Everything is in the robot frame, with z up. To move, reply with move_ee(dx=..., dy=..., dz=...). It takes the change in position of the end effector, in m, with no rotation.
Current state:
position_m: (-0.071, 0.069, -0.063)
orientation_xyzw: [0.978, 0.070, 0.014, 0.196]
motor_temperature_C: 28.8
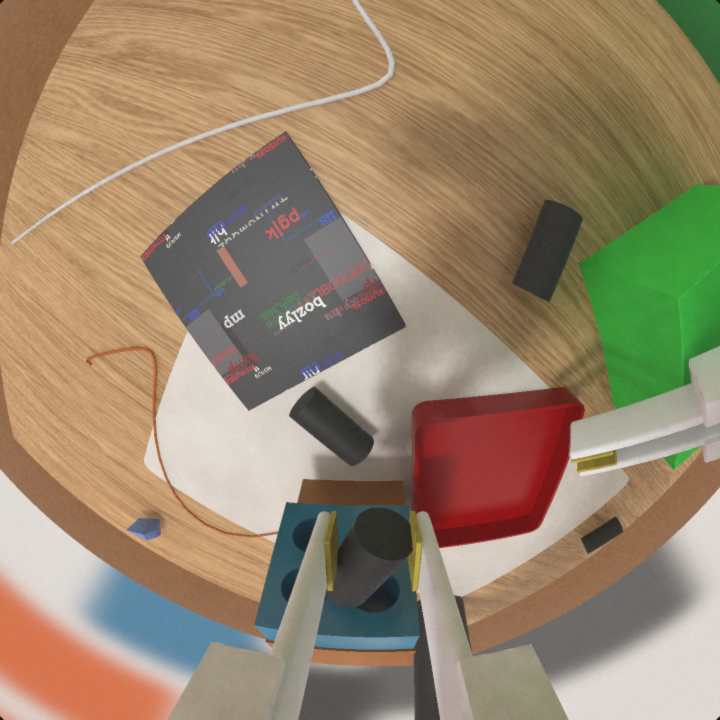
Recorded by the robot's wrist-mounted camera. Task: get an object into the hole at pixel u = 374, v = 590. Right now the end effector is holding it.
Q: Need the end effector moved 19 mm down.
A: move_ee(dx=0.000, dy=0.000, dz=-0.019)

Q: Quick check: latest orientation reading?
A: [0.978, 0.070, 0.014, 0.196]
